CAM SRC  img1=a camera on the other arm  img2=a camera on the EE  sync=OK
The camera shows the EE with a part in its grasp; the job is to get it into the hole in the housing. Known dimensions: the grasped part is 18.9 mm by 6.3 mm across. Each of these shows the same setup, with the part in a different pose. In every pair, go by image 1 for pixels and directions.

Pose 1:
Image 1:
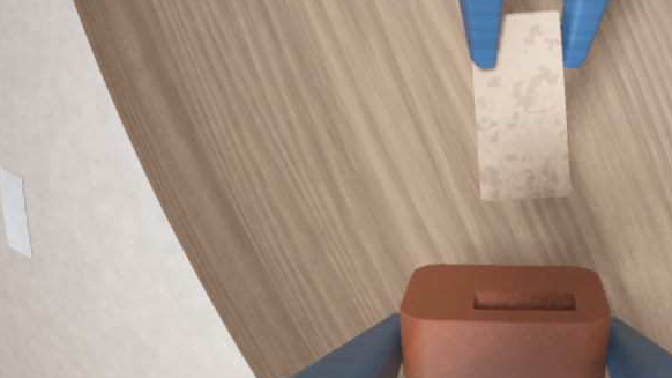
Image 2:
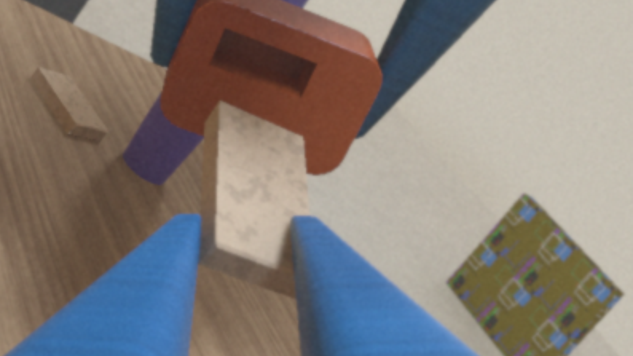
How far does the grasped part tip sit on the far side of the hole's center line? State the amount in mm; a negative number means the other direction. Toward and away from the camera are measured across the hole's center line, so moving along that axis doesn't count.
5

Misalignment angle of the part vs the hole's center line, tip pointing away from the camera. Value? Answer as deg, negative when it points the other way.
-11
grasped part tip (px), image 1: [527, 197]
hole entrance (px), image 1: [524, 301]
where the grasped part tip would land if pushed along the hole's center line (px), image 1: [524, 291]

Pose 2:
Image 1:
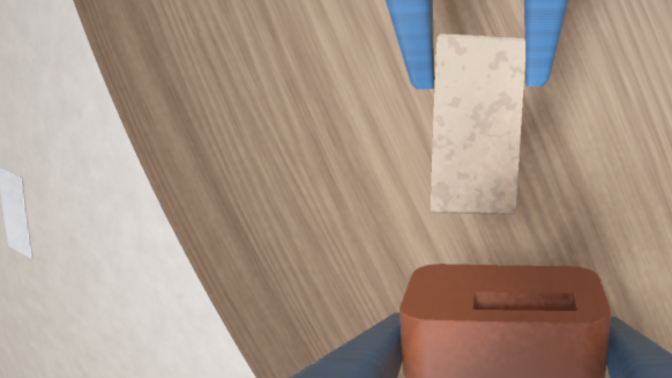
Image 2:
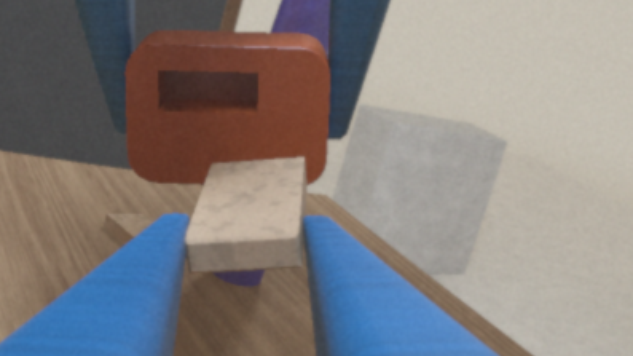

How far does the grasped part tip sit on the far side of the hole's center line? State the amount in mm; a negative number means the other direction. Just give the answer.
13

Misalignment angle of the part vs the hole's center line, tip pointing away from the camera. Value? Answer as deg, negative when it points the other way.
0

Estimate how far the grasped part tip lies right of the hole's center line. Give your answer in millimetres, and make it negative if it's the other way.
-12
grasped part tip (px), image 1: [472, 210]
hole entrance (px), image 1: [524, 301]
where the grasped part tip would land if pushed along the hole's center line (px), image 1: [472, 278]
